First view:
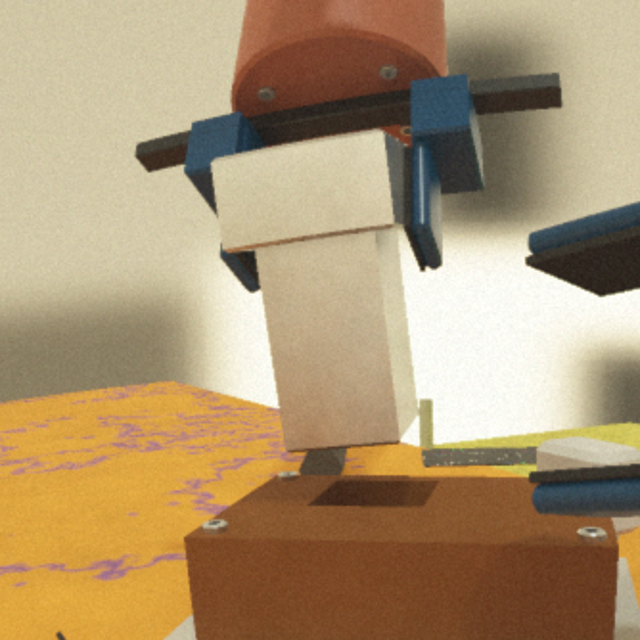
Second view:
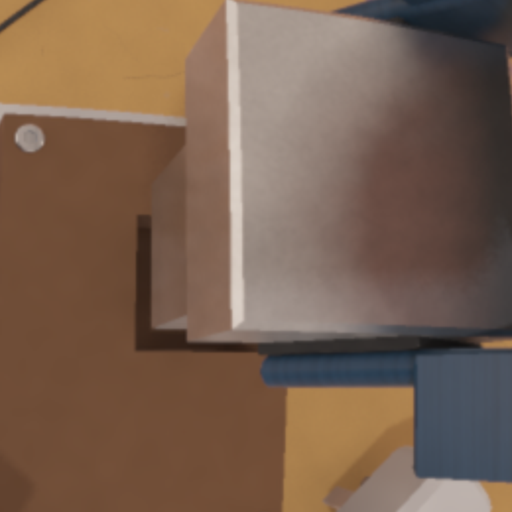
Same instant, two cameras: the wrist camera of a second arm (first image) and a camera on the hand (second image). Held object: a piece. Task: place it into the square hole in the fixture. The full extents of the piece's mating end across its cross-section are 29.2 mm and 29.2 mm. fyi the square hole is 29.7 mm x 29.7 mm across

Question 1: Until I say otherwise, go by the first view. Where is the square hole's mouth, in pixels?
[376, 492]
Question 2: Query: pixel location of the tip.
[355, 434]
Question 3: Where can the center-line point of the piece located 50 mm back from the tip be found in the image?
[330, 243]
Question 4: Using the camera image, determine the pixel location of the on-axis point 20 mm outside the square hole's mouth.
[373, 417]
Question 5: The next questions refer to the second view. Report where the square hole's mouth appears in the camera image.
[200, 284]
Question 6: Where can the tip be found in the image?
[221, 258]
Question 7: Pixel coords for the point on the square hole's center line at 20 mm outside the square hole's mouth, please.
[234, 280]
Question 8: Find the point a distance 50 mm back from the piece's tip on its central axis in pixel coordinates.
[316, 207]
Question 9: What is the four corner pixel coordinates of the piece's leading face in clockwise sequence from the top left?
[155, 189], [283, 197], [285, 326], [155, 323]
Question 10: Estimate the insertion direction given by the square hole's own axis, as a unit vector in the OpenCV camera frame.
[-0.28, -0.08, 0.96]
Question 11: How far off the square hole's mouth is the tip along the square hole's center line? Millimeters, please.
15.7 mm
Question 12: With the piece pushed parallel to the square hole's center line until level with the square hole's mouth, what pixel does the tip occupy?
[195, 263]
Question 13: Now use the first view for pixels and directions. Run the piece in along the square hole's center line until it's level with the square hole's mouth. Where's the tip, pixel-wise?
[358, 493]
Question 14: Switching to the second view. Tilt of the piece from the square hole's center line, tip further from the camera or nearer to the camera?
further
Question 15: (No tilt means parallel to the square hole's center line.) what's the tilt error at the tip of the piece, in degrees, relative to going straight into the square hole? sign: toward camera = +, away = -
-4°
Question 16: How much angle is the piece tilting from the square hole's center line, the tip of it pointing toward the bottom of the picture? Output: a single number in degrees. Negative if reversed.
5
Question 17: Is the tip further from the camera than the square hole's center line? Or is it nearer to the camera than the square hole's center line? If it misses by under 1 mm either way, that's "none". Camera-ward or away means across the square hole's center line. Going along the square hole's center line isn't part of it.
none
